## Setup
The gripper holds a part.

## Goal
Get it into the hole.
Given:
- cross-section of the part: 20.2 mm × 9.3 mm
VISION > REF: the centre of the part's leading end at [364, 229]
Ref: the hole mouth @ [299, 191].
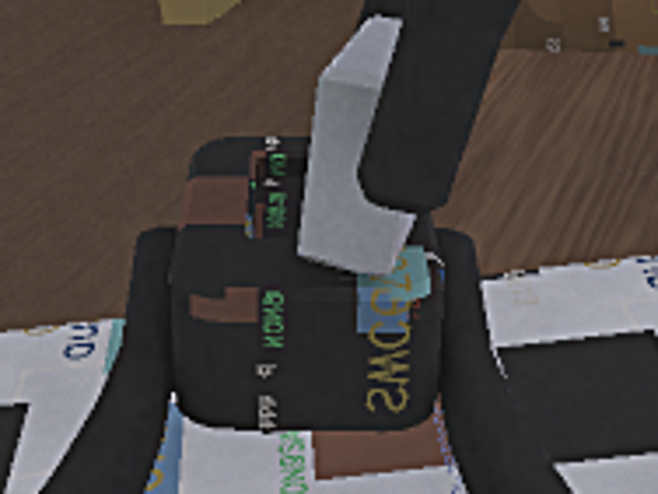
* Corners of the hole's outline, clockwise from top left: [256, 152], [340, 153], [348, 235], [251, 234]
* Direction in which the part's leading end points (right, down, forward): [-0.10, 0.93, 0.36]
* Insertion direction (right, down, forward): [0.00, 0.93, 0.36]
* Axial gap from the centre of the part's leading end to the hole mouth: 1 mm
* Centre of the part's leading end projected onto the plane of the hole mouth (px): [364, 236]

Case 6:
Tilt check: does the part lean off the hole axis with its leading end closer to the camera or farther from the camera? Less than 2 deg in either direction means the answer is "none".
none

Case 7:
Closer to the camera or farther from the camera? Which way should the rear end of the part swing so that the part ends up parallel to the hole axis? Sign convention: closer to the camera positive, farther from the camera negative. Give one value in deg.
0

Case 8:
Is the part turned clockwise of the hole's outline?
Yes.

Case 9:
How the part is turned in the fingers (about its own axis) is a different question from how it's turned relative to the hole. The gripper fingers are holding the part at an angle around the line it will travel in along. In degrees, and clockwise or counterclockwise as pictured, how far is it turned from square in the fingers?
16 degrees, clockwise

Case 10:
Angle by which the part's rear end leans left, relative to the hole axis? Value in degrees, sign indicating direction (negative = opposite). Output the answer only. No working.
-6

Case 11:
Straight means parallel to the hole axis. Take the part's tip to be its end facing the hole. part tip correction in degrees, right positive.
6

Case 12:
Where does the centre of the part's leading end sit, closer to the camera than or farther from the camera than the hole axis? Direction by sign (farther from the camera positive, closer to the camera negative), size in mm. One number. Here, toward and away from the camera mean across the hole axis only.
-10
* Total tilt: 6 deg
